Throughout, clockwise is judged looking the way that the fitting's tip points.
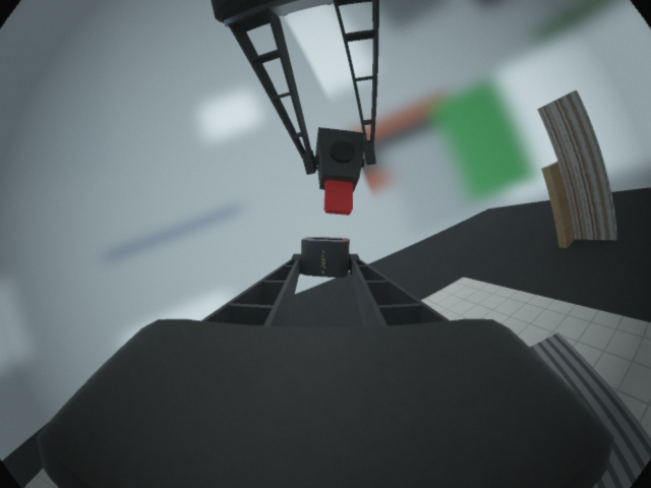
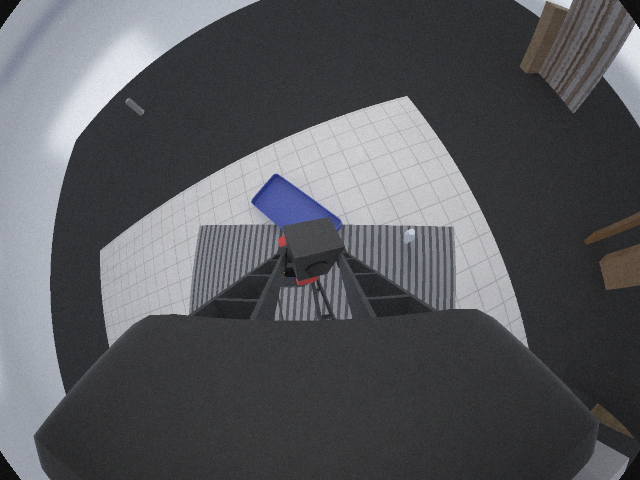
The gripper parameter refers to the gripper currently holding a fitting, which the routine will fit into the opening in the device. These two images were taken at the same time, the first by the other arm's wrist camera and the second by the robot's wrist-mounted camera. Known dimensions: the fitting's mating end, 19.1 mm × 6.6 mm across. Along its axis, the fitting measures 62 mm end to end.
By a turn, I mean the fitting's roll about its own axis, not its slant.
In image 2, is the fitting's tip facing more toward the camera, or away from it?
away
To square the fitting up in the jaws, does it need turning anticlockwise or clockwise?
clockwise
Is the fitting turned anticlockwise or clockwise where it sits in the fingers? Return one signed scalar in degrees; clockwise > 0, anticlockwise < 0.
-19
